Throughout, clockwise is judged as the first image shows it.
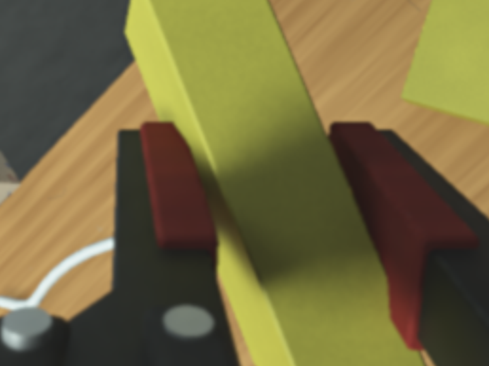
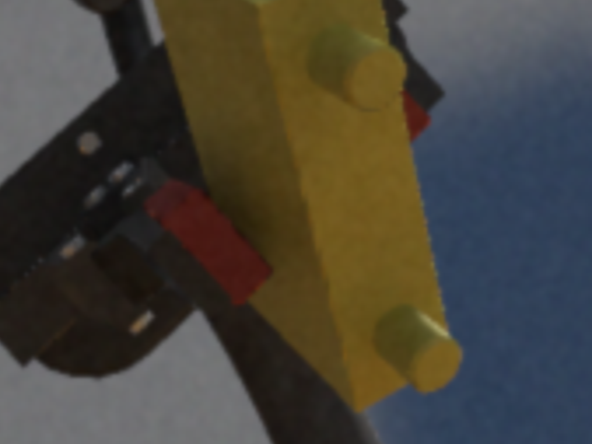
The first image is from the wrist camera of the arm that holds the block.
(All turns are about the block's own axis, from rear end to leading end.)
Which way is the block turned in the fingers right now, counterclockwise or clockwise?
counterclockwise
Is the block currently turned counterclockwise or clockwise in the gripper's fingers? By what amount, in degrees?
counterclockwise, 20 deg
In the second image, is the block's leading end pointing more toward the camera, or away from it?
toward
